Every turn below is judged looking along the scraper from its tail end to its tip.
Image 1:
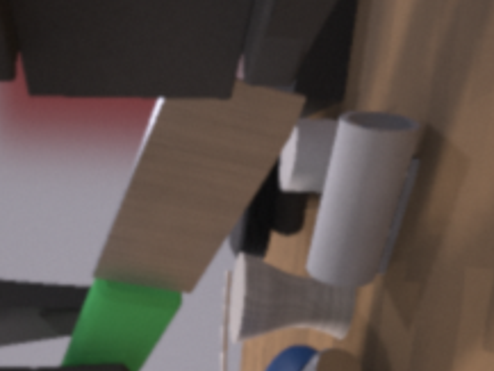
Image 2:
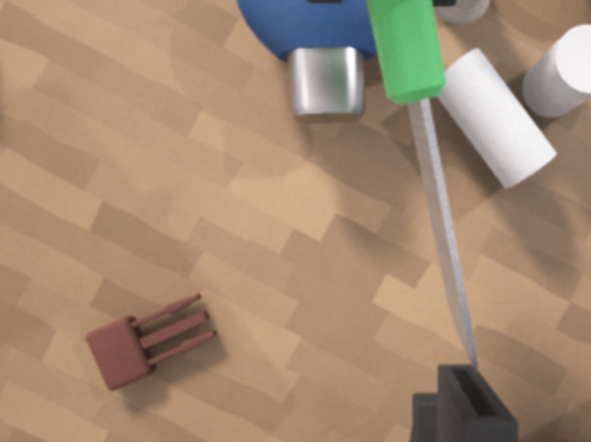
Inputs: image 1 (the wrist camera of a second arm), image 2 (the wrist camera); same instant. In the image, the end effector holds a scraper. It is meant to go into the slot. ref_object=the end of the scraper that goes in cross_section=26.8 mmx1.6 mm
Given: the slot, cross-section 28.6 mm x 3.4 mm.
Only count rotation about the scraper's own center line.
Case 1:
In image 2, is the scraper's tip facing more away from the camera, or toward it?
Away
